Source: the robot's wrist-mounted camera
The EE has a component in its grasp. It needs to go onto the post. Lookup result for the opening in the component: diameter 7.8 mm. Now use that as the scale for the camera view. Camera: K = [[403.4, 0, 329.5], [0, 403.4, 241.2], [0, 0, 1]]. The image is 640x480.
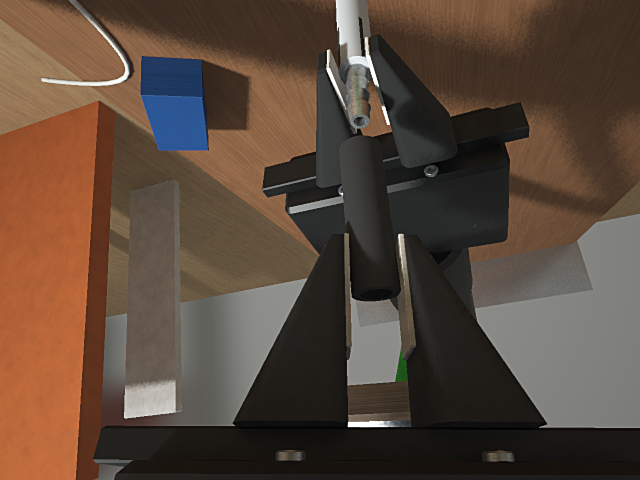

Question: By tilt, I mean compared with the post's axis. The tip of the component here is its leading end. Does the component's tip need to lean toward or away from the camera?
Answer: It needs to lean away from the camera.

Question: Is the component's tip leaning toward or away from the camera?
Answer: It's leaning toward the camera.

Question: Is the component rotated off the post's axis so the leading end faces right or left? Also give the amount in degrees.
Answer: 2° left

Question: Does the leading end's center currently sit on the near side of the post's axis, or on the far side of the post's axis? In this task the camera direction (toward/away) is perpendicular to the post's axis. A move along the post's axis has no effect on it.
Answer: near side
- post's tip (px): (359, 121)
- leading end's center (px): (360, 148)
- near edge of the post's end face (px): (359, 114)
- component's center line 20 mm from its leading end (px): (366, 210)
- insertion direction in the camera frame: [-0.01, -0.86, 0.50]
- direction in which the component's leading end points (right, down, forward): [-0.06, -0.91, 0.42]

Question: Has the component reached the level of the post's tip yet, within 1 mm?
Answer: no
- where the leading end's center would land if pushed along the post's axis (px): (357, 118)
